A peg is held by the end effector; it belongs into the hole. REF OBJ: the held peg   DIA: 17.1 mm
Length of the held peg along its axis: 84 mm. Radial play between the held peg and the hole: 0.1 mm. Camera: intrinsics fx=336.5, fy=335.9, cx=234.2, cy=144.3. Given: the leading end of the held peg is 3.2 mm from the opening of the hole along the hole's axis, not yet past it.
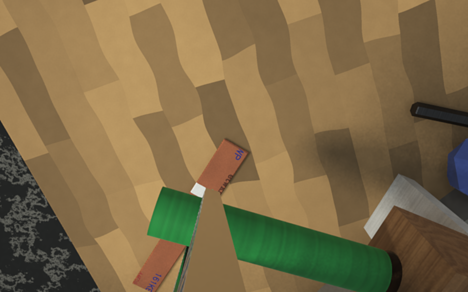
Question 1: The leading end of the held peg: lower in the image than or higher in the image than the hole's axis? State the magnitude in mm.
0.0 mm
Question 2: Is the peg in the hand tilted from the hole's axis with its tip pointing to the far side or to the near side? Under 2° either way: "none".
near side
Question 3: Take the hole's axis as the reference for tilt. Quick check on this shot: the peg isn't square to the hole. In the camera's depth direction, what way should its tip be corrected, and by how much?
Away from the camera, 2.6°
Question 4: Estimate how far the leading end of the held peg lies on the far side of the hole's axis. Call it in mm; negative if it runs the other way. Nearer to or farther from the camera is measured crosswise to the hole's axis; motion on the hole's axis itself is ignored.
-0.1
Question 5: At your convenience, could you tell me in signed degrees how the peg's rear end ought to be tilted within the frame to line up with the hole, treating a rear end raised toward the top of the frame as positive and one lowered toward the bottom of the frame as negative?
+4.7°
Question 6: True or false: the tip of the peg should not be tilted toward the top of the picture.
True
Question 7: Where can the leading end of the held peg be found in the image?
[377, 272]
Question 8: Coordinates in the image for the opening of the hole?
[384, 274]
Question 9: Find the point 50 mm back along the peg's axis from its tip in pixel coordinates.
[250, 236]
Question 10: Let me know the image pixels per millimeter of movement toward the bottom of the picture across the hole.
2.8
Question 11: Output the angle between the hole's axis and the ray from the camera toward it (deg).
53.4°
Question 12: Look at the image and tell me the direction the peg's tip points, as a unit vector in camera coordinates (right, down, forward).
[0.95, 0.29, 0.11]
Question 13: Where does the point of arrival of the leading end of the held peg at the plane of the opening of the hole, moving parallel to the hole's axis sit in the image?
[384, 275]
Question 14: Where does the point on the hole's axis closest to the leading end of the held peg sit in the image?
[377, 272]
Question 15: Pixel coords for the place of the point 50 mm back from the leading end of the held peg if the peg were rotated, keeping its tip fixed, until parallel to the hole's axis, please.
[254, 226]
